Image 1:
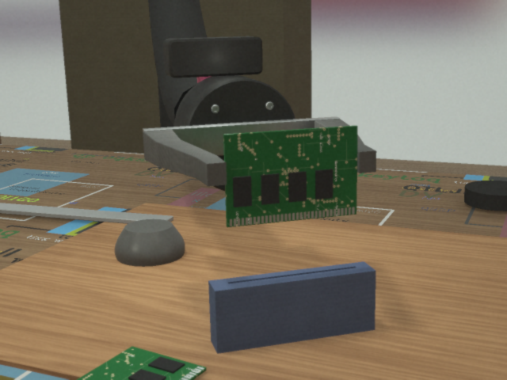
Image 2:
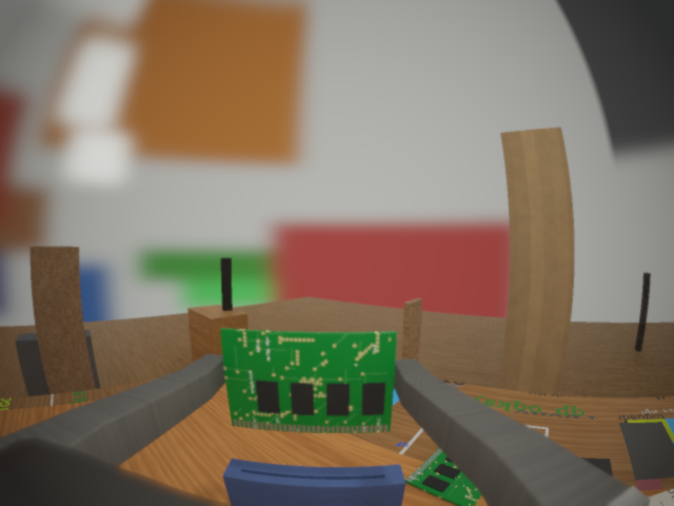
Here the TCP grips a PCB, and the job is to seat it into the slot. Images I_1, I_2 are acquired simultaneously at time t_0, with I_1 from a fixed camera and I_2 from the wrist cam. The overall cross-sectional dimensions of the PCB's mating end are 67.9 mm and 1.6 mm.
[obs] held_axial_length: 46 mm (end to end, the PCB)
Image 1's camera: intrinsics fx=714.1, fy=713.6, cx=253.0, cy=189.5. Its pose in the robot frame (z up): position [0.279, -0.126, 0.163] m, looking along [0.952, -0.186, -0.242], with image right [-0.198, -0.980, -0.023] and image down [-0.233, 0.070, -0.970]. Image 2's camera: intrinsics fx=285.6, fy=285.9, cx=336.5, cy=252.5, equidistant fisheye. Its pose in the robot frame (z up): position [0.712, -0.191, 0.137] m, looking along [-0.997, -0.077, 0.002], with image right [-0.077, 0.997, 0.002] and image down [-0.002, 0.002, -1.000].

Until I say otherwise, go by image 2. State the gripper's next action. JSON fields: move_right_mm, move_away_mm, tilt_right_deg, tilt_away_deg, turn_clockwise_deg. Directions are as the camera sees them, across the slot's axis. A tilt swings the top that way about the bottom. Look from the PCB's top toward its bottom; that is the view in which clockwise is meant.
{"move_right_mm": 0.0, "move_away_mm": 0.2, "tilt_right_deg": 0, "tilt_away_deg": 0, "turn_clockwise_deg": 0}
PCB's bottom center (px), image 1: (292, 220)
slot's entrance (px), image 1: (293, 274)
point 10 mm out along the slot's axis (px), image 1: (293, 256)
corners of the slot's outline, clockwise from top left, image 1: (229, 282), (353, 266), (355, 267), (230, 283)
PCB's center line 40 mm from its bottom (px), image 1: (292, 141)
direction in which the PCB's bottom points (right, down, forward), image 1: [0.02, 0.97, 0.24]
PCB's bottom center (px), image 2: (309, 432)
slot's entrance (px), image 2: (311, 477)
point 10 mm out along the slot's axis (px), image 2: (310, 463)
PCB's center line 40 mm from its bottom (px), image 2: (306, 346)
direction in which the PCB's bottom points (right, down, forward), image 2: [0.00, 1.00, 0.00]
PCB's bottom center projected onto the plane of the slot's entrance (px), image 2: (311, 477)
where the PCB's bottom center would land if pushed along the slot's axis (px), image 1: (293, 274)
